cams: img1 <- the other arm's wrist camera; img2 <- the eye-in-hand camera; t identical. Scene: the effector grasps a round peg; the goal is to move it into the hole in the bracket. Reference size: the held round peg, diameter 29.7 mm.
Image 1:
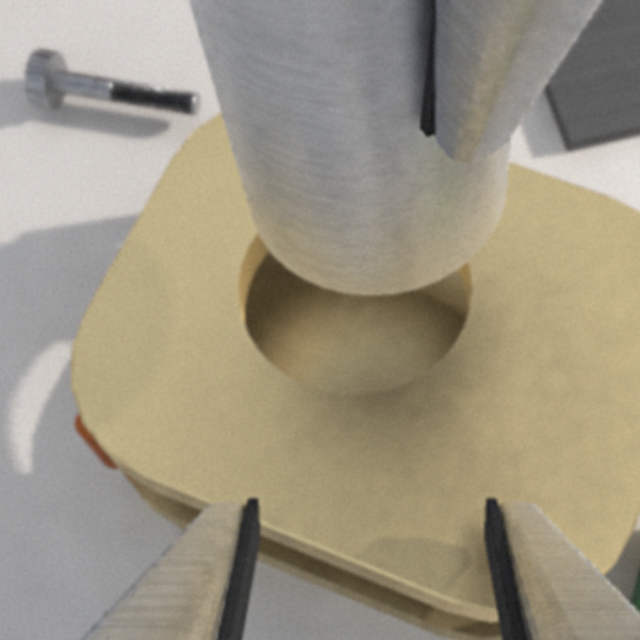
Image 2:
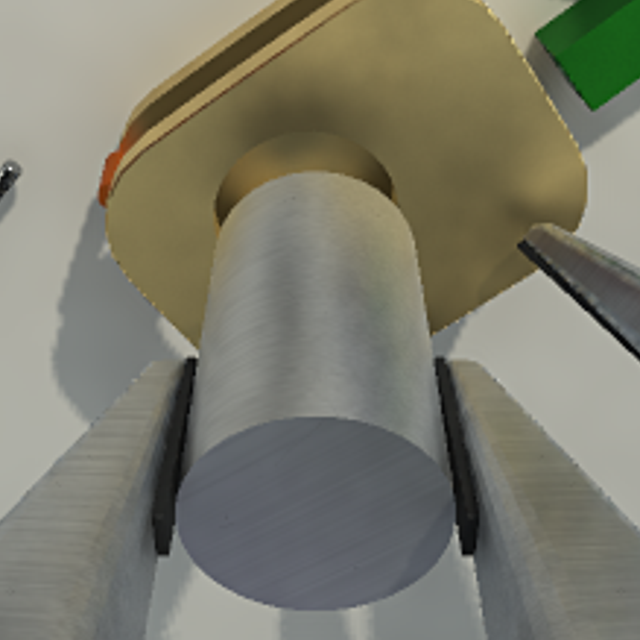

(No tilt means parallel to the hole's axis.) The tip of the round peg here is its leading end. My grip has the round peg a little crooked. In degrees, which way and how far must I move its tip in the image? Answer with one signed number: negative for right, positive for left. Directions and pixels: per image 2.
4.7°
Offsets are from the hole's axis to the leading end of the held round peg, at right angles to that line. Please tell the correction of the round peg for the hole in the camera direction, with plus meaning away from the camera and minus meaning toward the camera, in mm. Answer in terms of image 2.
+3.8 mm
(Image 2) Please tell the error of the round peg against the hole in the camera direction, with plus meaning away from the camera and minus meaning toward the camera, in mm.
-3.8 mm
